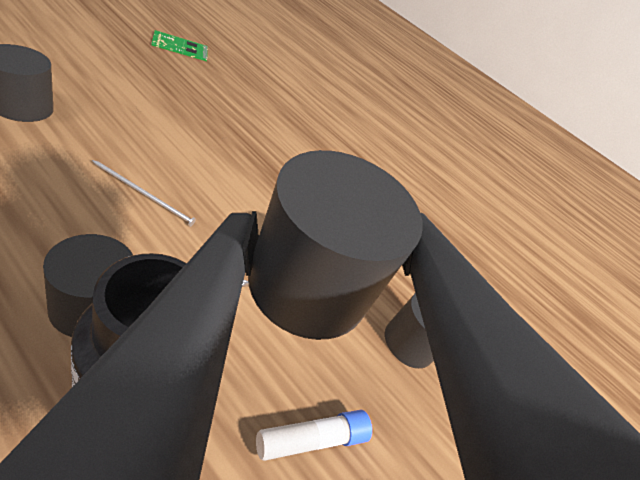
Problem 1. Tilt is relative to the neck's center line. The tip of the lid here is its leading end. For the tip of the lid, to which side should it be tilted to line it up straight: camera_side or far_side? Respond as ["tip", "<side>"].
["tip", "camera_side"]

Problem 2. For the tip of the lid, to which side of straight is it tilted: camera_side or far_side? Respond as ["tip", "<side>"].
["tip", "far_side"]

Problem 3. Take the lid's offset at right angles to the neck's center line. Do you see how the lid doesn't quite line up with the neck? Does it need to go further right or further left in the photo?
It needs to go further left.

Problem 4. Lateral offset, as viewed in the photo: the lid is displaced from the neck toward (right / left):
Right

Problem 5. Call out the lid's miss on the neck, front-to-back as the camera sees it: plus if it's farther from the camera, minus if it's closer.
+12.6 mm

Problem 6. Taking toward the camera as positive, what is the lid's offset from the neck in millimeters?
-12.6 mm

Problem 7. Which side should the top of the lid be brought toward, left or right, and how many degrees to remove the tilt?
Right, 3°

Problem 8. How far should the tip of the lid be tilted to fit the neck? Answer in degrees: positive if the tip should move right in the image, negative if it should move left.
-3°
